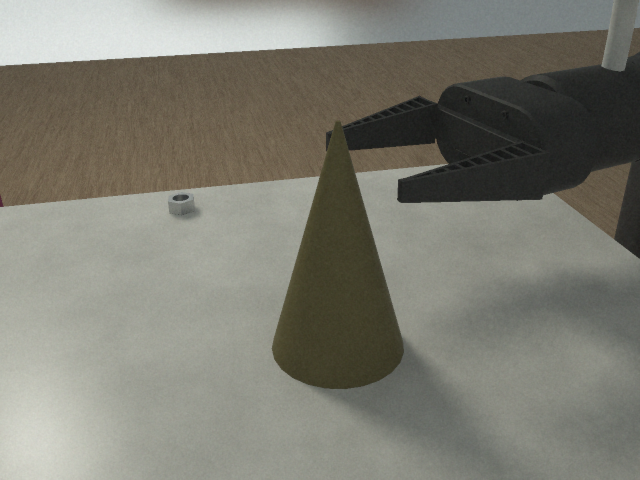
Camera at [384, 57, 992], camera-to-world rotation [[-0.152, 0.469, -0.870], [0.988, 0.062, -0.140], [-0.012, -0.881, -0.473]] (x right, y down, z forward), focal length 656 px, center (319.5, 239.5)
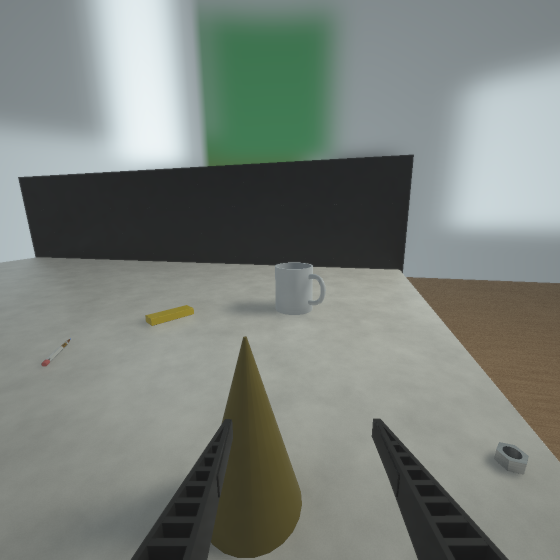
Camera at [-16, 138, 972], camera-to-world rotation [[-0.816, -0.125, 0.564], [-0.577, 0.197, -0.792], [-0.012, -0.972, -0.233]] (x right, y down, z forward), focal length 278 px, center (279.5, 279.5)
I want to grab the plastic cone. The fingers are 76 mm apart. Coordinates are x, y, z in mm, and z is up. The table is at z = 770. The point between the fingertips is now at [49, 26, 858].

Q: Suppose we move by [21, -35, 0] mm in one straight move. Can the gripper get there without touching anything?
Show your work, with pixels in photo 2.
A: Path of the gripper's tip: [302, 427] to [302, 383]
Height above the table: 88 mm to 88 mm
After 19 mm, a finger hits the plastic cone at [240, 412].
Answer: No.
